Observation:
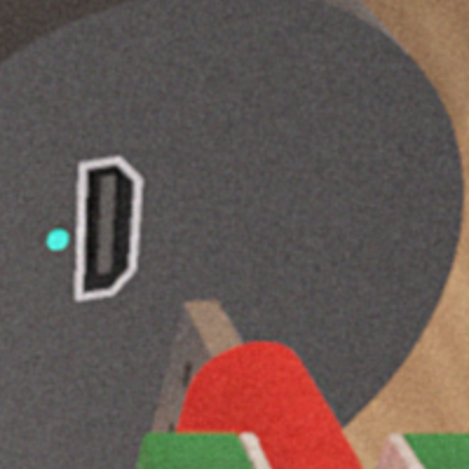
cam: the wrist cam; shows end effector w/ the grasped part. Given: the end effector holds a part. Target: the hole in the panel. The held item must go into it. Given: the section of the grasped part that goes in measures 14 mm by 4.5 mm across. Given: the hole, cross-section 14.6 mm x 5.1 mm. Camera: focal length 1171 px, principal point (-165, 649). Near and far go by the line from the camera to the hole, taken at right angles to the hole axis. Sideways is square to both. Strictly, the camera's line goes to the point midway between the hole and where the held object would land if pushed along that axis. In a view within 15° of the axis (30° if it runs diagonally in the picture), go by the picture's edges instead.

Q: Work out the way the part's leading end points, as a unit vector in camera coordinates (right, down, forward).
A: [-0.09, -0.74, 0.67]
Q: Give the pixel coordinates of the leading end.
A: (190, 373)
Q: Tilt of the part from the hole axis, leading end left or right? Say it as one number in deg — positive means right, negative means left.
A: -2
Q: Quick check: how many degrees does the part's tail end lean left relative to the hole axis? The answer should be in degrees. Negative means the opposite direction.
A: -2
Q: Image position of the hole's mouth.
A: (108, 230)
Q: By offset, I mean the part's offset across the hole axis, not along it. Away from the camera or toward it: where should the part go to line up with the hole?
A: Away from it
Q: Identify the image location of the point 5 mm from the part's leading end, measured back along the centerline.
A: (208, 409)
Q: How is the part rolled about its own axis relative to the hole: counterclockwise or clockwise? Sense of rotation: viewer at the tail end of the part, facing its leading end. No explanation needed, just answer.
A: clockwise
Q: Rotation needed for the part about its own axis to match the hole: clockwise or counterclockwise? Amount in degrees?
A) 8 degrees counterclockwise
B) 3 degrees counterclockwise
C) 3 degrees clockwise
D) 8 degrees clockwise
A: A
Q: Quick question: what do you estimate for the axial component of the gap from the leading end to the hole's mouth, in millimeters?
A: 32
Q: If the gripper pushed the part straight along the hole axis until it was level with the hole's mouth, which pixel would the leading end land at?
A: (106, 181)
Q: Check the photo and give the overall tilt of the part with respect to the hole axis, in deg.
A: 2
